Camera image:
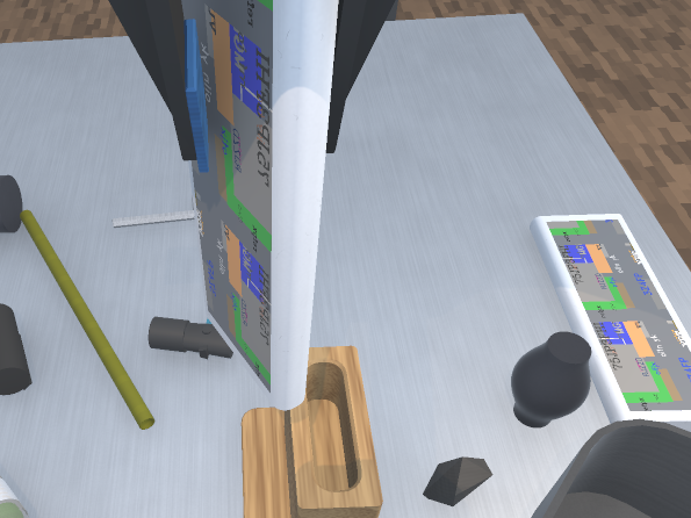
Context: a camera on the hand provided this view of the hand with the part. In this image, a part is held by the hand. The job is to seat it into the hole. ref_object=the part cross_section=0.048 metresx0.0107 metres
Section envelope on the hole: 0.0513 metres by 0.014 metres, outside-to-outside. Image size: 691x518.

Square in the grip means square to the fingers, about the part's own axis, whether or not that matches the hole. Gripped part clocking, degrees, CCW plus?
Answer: +30°

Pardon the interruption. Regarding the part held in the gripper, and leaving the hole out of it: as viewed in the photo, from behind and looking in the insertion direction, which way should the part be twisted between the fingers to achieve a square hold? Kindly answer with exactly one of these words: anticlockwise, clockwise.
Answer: clockwise

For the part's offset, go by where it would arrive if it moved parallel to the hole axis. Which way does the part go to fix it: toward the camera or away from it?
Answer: Toward the camera, 5 mm.

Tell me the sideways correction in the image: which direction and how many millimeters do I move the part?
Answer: Right, 26 mm

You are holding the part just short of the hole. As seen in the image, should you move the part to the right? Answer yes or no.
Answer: Yes

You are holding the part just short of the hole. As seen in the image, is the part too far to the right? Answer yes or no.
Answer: No

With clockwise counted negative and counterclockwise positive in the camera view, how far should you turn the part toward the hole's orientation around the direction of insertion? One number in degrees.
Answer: -30°

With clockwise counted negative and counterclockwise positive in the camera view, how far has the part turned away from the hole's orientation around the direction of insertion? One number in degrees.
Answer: +30°
